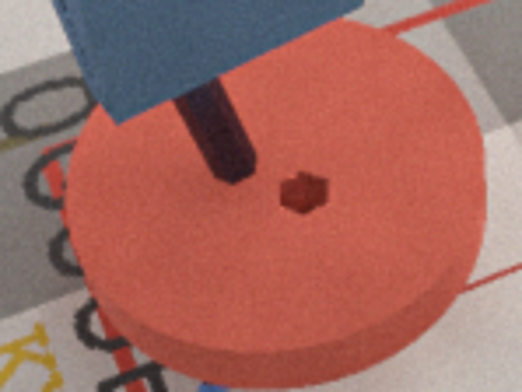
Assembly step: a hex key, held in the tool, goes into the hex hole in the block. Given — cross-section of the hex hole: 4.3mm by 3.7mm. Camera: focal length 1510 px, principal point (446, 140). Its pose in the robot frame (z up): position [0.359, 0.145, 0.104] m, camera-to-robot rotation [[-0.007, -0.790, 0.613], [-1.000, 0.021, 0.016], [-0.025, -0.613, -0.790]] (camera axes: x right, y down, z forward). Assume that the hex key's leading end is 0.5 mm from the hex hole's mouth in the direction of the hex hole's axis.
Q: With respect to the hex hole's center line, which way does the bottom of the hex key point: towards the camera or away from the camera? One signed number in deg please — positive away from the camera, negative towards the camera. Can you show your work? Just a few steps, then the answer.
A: Bottom at (237, 168)
10 mm back along its center line: (194, 87)
If it were straight, that would be at (219, 89)
The difference has a component of 7.8 px away from the camera
At about 10.01 px/mm, that's 7.8 / 10.01 = 0.8 mm
Its top leans asin(0.8 / 10) = 5° that way, so its bottom points towards the camera
Answer: -5
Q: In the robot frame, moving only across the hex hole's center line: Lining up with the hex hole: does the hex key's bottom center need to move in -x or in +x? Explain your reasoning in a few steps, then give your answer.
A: Move right ≈ 4.8 mm, along [0.22, -0.98, 0.00]
Move away from the camera ≈ -3.3 mm, along [0.98, 0.22, 0.00]
x: 4.8 × 0.22 + -3.3 × 0.98 = -2.2 mm
Answer: -x
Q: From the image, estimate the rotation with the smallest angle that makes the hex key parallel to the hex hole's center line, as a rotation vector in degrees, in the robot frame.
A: [11, -2, 0]
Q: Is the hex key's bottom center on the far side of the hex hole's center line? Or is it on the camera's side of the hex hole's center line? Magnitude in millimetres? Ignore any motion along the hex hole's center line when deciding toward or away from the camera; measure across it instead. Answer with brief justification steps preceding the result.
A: Bottom at (237, 168), hex hole at (303, 192)
Gap along the axis ≈ 0.5 mm
Pushed straight in, it lands at (238, 171)
Its miss has a component of 33.1 px away from the camera
Scale that way ≈ 9.92 px/mm
Offset = 33.1 / 9.92 = 3.3 mm
Answer: far side, 3.3 mm
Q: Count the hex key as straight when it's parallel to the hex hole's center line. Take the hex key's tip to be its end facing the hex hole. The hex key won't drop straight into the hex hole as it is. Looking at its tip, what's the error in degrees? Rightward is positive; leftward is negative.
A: +10°
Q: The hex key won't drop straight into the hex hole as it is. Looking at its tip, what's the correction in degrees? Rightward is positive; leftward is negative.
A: -10°
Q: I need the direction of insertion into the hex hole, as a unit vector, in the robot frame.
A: [0.00, 0.00, -1.00]
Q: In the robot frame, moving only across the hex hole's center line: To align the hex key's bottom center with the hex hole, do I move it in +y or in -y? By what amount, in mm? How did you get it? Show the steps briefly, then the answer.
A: Move right ≈ 4.8 mm, along [0.22, -0.98, 0.00]
Move away from the camera ≈ -3.3 mm, along [0.98, 0.22, 0.00]
y: 4.8 × -0.98 + -3.3 × 0.22 = -5.4 mm
Answer: -y, 5.4 mm
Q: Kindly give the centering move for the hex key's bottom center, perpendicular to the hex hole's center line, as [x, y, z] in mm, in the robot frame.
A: [-2.2, -5.4, 0.0]
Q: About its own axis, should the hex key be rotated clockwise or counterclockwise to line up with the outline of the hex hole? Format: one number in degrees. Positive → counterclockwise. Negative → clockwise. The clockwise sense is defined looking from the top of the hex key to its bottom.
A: +7
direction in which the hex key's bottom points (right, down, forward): [0.22, 0.63, 0.75]
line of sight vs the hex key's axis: 44°
